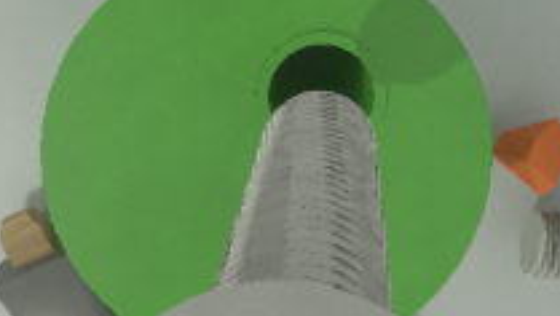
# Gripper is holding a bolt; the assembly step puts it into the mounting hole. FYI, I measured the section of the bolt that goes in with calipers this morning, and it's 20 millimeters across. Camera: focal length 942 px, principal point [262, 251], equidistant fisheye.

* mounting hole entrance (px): [321, 96]
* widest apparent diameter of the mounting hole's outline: 107 px
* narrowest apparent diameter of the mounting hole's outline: 103 px
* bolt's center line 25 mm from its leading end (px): [314, 189]
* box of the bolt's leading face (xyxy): [268, 93, 371, 193]
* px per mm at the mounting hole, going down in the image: 4.8
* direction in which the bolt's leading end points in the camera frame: [0.09, -0.37, 0.92]
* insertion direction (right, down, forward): [-0.01, -0.39, 0.92]
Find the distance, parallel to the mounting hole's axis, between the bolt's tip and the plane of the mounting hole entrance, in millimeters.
Hard to tell from nearly end-on: probably 24 to 44 mm. A look from the side would help.
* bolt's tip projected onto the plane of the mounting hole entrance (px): [311, 105]
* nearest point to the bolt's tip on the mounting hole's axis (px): [332, 133]
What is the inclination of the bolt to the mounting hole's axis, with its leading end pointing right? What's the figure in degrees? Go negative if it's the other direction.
5
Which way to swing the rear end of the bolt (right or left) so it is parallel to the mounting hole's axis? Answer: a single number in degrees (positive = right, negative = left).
5
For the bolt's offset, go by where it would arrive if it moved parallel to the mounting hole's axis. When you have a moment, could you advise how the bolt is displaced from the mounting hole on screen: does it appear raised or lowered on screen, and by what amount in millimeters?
Lowered, 2 mm
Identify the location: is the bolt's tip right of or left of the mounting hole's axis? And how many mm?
left, 2 mm
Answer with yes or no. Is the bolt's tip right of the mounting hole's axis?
no
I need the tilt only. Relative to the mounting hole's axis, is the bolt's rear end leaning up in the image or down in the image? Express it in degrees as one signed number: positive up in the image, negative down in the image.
1
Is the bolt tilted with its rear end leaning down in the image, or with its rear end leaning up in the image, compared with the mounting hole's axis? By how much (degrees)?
up, 1°
